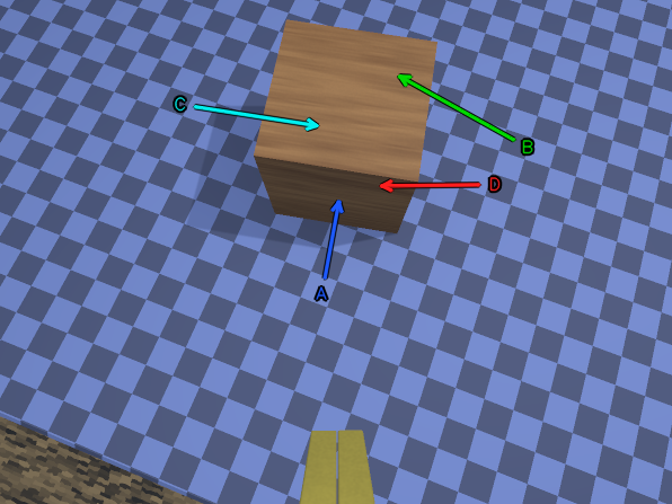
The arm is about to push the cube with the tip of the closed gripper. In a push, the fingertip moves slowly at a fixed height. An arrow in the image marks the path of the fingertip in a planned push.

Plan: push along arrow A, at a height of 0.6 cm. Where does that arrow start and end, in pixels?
From [324, 277] to [338, 201]

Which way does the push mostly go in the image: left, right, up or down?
up

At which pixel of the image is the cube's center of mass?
[347, 137]

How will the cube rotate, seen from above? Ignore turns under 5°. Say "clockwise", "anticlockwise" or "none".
none
